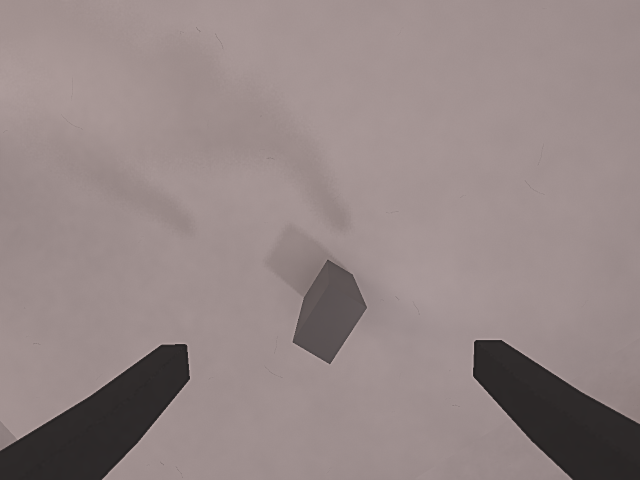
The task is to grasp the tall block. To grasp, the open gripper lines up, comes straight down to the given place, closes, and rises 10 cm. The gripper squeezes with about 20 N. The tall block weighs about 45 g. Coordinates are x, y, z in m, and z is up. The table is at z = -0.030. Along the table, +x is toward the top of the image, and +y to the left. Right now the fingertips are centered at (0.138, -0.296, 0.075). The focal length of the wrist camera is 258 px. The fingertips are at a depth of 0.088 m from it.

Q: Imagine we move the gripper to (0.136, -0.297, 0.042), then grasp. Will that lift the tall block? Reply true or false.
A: false

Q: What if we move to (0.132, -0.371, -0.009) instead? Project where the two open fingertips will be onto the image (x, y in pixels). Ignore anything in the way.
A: (367, 299) and (516, 297)

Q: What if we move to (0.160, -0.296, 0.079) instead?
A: (177, 305) and (486, 299)
